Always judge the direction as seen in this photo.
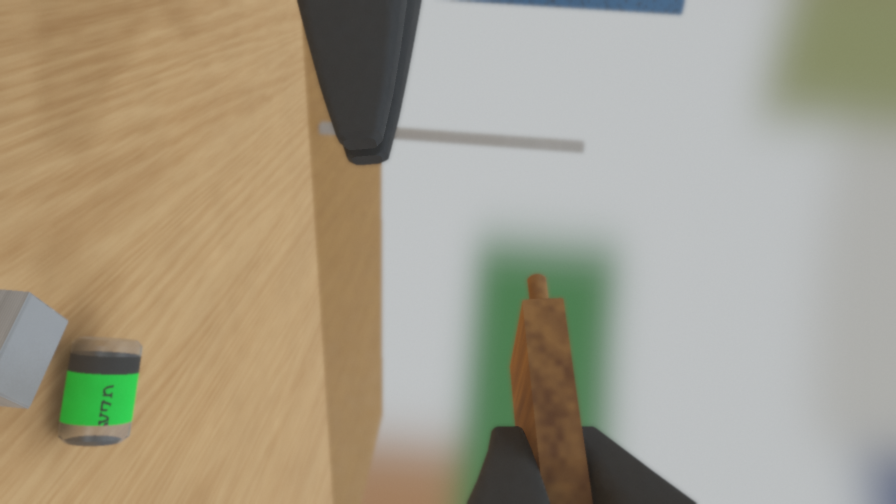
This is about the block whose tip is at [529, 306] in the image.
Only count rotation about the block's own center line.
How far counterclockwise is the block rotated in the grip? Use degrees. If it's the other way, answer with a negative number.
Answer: +2
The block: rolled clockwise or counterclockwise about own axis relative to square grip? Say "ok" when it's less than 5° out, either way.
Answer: ok
